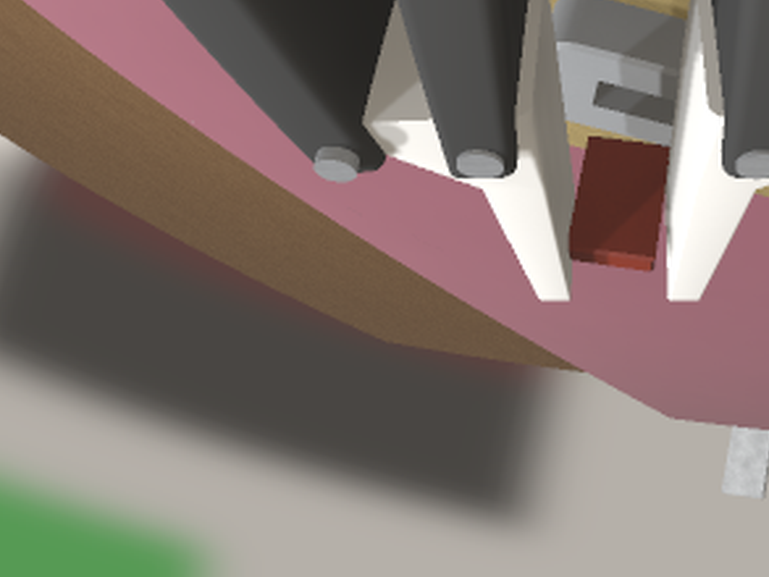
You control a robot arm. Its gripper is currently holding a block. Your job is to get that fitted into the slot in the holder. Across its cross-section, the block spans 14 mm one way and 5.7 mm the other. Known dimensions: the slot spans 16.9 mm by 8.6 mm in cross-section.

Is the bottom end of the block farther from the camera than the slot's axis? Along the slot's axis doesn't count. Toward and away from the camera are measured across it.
no

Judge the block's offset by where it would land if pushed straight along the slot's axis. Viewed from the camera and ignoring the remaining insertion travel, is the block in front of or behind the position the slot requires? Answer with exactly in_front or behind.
in_front

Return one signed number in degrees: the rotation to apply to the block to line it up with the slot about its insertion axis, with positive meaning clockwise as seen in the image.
10

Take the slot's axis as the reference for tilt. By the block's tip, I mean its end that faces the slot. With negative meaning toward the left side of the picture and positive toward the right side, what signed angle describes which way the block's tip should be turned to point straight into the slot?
+2°
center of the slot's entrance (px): (639, 104)
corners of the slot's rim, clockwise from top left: (598, 80), (688, 104), (676, 127), (592, 105)
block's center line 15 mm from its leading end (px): (616, 226)
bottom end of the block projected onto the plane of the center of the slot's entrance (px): (641, 92)
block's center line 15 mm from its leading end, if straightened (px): (612, 226)
